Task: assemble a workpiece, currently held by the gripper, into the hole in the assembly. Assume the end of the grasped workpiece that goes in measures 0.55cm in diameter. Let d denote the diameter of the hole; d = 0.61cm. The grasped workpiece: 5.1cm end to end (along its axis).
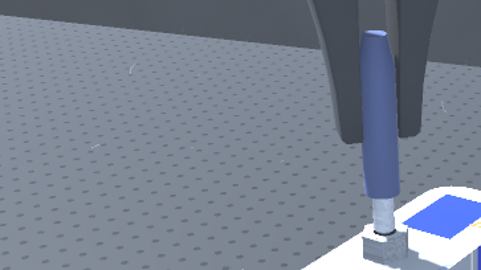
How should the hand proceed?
It's lined up and straight, so push it straight in.

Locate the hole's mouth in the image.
[385, 230]

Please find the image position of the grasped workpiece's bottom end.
[384, 230]

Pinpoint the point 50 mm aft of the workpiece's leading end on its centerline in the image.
[374, 36]

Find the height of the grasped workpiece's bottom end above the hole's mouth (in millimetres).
0 mm

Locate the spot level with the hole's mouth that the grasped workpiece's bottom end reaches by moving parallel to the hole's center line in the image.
[384, 231]

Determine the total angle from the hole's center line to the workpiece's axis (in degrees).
0.1 deg
